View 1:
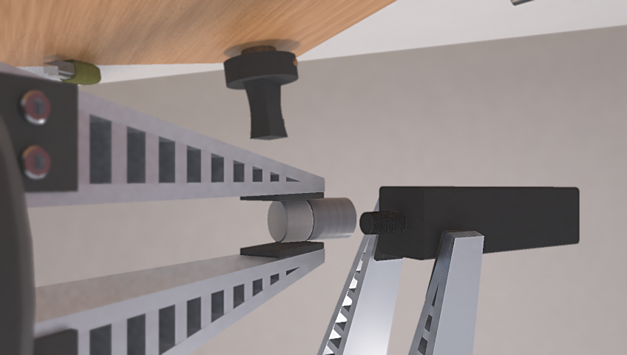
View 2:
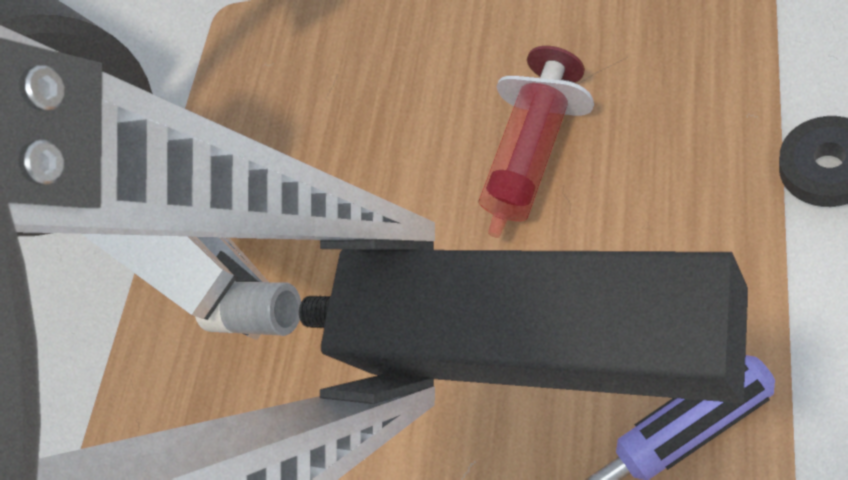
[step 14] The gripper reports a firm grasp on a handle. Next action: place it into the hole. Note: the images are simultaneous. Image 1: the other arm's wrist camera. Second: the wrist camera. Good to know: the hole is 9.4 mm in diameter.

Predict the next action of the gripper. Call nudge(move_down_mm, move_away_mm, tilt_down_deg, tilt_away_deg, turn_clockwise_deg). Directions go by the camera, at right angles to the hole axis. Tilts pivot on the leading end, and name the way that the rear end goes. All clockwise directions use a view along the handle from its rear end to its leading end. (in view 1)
nudge(-2.2, -1.2, 0, 0, 0)
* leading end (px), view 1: [365, 223]
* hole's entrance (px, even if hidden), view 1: [345, 217]
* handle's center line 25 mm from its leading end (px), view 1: [422, 220]
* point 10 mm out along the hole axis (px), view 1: [370, 216]
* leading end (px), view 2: [307, 311]
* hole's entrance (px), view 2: [286, 309]
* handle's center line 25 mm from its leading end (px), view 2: [395, 315]
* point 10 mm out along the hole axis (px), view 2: [318, 310]
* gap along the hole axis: 8.7 mm
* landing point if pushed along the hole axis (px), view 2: [280, 310]
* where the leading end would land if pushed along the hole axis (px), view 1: [344, 224]
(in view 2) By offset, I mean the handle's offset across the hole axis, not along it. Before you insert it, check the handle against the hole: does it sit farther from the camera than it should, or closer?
Closer
